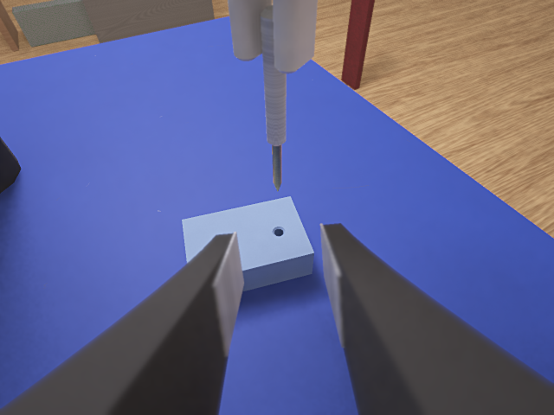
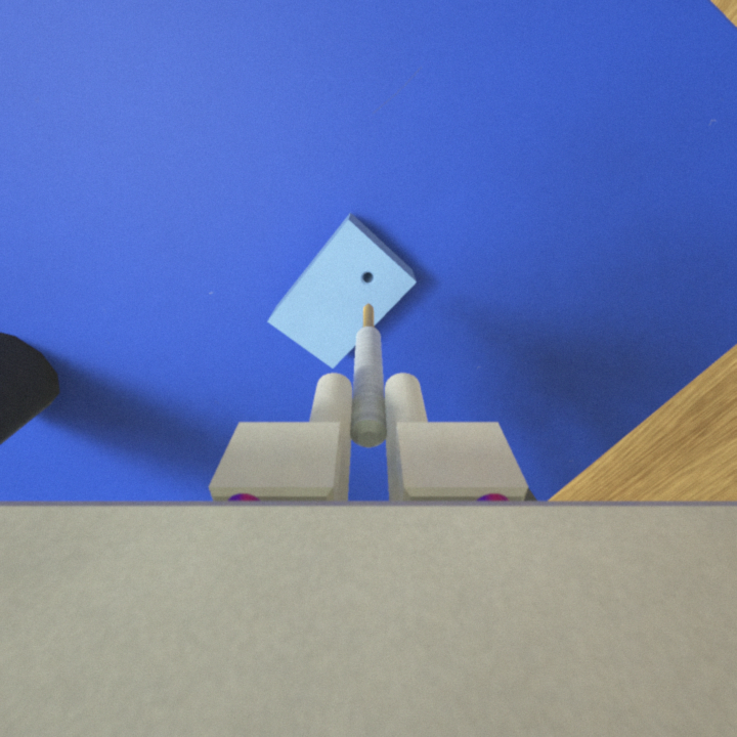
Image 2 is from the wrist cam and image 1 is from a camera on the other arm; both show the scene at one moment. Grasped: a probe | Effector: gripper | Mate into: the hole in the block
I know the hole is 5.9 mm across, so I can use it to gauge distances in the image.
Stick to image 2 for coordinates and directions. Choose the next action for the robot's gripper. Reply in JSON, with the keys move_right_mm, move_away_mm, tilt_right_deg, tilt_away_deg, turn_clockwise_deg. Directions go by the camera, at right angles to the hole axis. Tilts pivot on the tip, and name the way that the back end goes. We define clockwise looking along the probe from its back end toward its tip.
{"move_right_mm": -0.2, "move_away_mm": -0.4, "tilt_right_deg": 0, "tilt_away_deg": 0, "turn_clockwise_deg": 0}
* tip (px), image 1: [277, 191]
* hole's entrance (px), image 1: [278, 231]
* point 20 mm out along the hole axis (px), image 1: [278, 210]
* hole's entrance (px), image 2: [368, 278]
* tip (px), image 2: [368, 303]
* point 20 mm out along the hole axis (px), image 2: [368, 290]
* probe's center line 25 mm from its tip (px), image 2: [368, 326]
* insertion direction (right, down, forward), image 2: [0.00, -0.52, 0.85]
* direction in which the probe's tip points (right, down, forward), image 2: [0.00, -0.52, 0.85]
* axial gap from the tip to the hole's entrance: 36.6 mm
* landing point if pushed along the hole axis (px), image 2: [368, 279]
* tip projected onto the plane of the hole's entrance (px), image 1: [278, 232]
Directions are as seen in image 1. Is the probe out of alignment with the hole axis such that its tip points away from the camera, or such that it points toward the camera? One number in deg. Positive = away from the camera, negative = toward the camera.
0
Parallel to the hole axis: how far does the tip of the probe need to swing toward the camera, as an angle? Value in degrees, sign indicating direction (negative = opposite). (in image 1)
0
